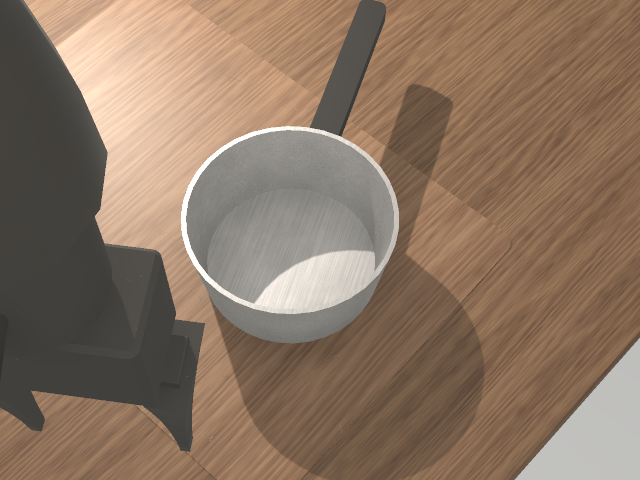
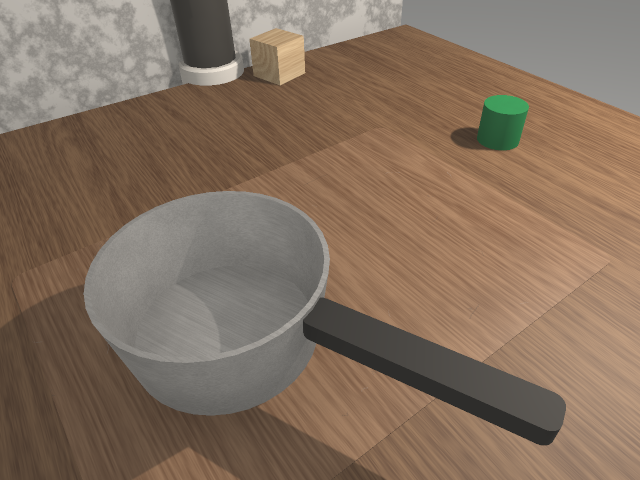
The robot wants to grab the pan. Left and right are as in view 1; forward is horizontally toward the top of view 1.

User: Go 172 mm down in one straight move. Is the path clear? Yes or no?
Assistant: Yes
